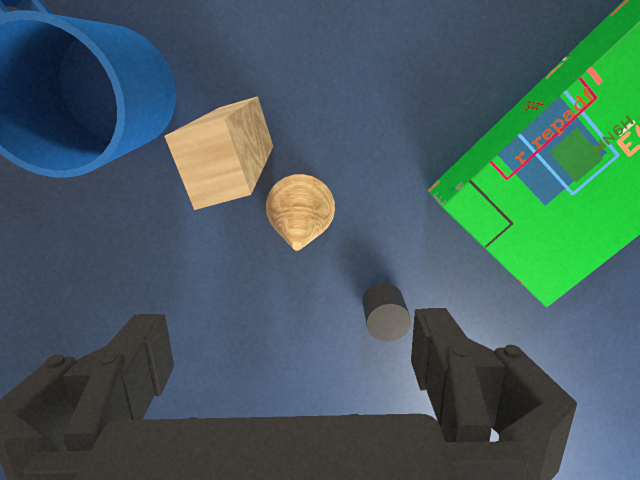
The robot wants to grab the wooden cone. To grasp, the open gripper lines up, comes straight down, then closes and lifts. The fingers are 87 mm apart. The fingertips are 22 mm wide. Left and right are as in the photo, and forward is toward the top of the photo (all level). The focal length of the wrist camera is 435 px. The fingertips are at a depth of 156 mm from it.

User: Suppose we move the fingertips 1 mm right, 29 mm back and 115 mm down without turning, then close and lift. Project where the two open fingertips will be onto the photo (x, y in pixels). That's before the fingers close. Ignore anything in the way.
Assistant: [233, 270] and [371, 267]

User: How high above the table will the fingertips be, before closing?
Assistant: 42 mm

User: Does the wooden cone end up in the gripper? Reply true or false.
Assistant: false

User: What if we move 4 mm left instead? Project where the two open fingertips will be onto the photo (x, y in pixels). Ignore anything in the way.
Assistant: [160, 340] and [402, 335]

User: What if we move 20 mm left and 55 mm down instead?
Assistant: [162, 271] and [345, 268]

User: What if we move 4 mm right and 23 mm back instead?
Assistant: [189, 391] and [418, 386]

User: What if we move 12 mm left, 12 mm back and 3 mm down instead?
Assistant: [145, 363] and [376, 358]

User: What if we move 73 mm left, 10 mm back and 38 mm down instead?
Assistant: [36, 309] and [231, 305]

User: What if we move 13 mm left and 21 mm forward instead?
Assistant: [124, 289] and [380, 283]

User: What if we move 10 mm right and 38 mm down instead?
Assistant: [219, 289] and [417, 285]
